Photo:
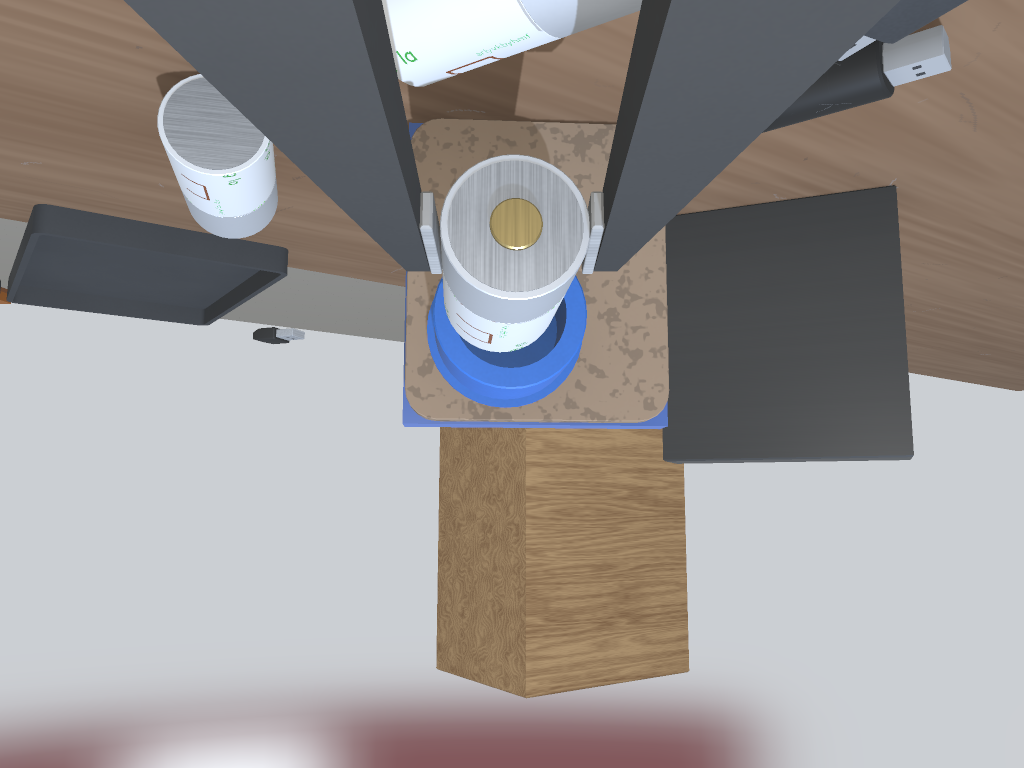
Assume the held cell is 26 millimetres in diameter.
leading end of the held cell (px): [500, 297]
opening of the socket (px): [510, 312]
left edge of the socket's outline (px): [453, 311]
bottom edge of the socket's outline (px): [510, 367]
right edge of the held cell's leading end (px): [555, 298]
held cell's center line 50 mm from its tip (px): [515, 225]
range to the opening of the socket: 19.6 cm
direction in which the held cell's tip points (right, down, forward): [-0.07, 0.14, 0.99]

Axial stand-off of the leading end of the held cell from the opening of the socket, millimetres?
Unclear from nearly end-on: roughly 0 to 18 mm. A side view would help.
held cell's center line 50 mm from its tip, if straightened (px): [515, 225]
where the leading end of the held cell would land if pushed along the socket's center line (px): [499, 301]

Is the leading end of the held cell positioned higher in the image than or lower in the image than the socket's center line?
higher

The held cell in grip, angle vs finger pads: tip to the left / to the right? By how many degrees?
left, 3.9°

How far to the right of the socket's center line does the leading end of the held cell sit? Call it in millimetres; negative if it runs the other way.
-2.7

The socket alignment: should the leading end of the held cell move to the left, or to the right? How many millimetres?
right, 2.7 mm
